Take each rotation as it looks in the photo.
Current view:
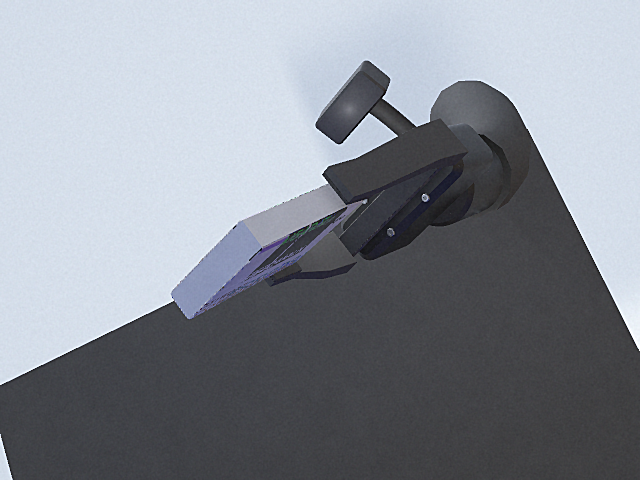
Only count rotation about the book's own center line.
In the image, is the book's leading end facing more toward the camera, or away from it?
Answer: Toward
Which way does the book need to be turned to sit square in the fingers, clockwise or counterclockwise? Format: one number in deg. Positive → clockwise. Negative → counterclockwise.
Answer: -4.0
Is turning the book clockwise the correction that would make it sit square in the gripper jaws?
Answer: No
